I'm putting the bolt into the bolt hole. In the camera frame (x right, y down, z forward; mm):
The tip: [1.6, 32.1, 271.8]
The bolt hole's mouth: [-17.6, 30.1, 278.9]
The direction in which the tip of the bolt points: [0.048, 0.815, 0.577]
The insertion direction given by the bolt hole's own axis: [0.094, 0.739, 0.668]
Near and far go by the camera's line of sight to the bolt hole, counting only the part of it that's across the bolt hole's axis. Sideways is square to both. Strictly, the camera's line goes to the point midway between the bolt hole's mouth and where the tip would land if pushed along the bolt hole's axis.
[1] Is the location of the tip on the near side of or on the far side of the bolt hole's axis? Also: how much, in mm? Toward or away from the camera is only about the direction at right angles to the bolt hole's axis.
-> Near side, 9 mm

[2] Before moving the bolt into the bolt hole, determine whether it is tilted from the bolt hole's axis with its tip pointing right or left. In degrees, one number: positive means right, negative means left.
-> -4

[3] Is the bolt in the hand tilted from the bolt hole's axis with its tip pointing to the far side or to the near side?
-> Near side

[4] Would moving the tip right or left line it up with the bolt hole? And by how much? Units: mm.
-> Left, 18 mm
